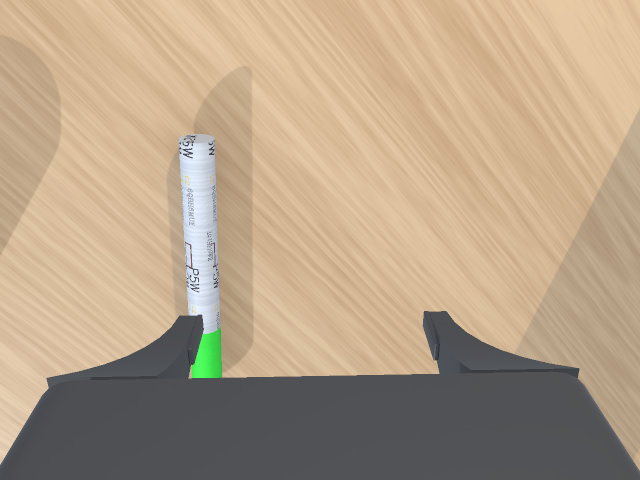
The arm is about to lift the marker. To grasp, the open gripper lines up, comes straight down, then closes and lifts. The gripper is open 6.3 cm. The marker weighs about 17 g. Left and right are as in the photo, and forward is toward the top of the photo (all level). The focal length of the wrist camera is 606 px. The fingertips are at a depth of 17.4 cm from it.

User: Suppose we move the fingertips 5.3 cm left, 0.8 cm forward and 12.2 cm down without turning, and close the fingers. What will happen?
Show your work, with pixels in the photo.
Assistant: Open fingertips: (127, 163) and (264, 161)
Their height above the table: 0.8 cm
Way in: clear.
The fingers overlap it by 0.9 cm from their tips.
Width at the pads: 1.5 cm
Once gripped, the pads press on it head-on.
Weight: about 17 g
Center of mass: (202, 275), 5.9 cm horizontally from the middle of where it's gripped
The pads can hold that.
Answer: It's held firmly, and lifts cleanly.

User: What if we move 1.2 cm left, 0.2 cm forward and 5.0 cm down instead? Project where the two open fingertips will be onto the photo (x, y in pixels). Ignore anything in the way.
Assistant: (190, 241) and (366, 238)

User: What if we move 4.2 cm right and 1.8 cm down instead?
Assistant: (347, 288) and (546, 285)

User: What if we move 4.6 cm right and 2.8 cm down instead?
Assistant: (355, 274) and (546, 271)

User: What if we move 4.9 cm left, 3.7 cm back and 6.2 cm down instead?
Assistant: (113, 317) and (269, 314)

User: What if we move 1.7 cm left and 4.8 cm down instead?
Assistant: (177, 248) and (353, 246)

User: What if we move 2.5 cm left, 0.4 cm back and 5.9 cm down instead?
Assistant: (162, 245) and (330, 242)

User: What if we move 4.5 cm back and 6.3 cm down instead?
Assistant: (235, 330) and (388, 328)
